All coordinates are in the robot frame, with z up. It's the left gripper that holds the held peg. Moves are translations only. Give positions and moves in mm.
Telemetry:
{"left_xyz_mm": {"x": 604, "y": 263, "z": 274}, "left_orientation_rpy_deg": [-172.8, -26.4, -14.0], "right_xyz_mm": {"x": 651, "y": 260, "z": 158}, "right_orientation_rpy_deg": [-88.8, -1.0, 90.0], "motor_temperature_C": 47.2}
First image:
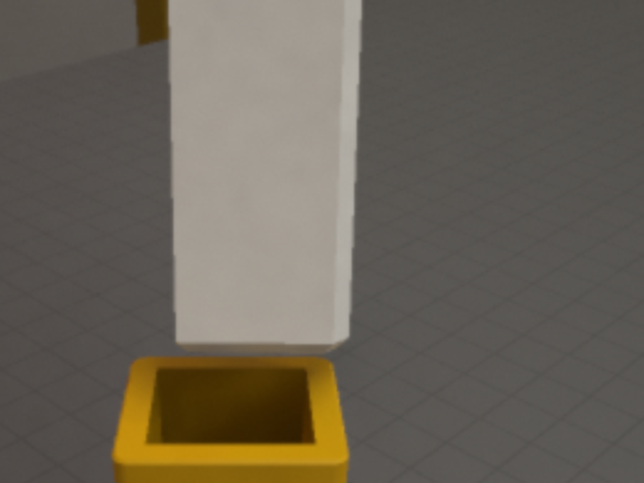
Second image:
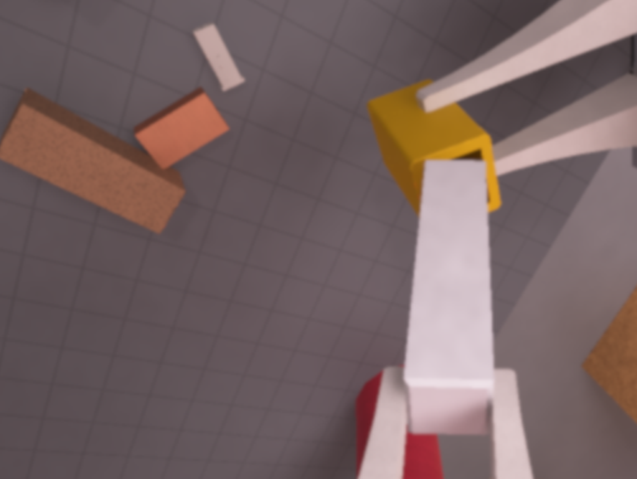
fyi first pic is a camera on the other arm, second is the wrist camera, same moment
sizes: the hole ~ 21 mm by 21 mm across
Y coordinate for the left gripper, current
263 mm
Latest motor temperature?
47.2 C
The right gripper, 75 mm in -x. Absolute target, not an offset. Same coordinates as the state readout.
{"x": 576, "y": 260, "z": 158}
